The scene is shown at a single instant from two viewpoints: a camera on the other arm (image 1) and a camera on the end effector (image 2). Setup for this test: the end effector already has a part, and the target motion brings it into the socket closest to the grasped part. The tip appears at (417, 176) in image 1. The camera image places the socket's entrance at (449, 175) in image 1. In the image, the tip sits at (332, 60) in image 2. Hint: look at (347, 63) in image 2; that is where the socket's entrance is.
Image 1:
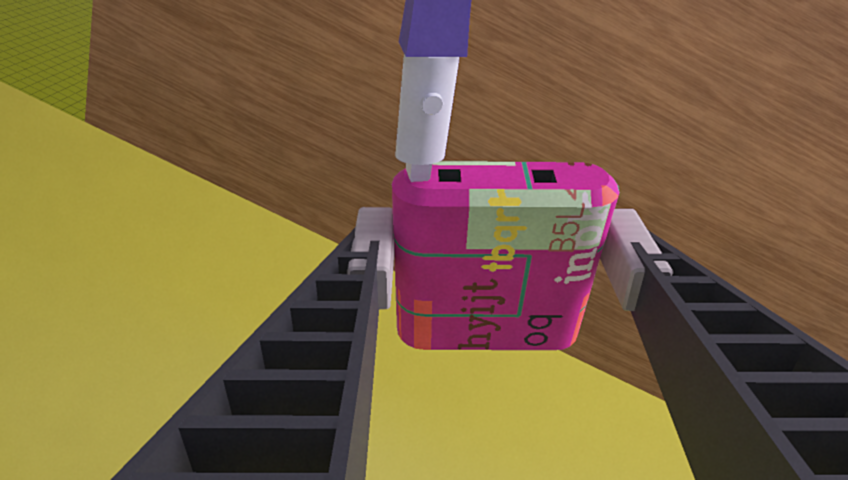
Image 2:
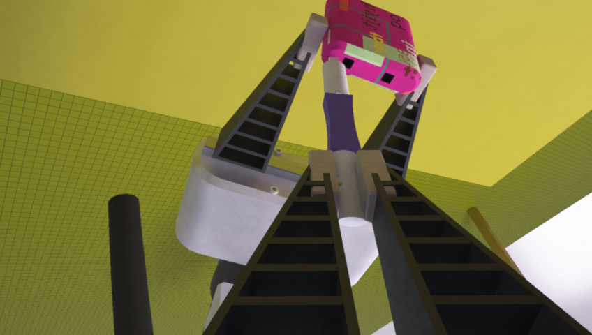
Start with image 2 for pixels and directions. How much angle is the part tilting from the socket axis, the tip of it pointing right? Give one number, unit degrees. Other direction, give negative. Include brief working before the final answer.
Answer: Tip at (332, 60)
50 mm back along its center line: (343, 149)
If it were straight, that would be at (328, 146)
The difference has a component of 14.4 px right
At about 3.14 px/mm, that's 14.4 / 3.14 = 4.6 mm
Its back end leans asin(4.6 / 50) = 5° that way, so its tip points left
Answer: -5
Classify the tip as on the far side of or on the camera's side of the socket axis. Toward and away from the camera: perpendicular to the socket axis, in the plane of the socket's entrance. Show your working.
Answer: Image 2: tip at (332, 60), socket at (347, 63)
Image 1: tip at (417, 176), socket at (449, 175)
Let g be the gap along the axis, d the offset away from image 2's camera, and s the offset to the right in image 2
s ≈ -6.0 mm
In image 2 it looks -1.4 mm out along the axis: 0.54 g + 0.84 d + 0.03 s = -1.4
In image 1 it looks -0.5 mm out along the axis: 0.82 g - 0.51 d + 0.26 s = -0.5
Solving: g = 0.3 mm, d = -1.6 mm
Answer: camera's side
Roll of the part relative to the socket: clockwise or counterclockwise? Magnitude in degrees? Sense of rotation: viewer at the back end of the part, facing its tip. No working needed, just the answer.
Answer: 13° counterclockwise
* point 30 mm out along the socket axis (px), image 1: (457, 18)
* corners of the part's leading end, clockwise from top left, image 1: (407, 172), (423, 171), (427, 181), (411, 181)
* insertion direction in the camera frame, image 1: [-0.01, 0.75, 0.67]
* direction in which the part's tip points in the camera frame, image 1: [-0.10, 0.75, 0.65]
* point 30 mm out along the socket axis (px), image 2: (347, 110)
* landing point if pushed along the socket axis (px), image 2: (332, 59)
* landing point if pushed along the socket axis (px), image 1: (417, 177)
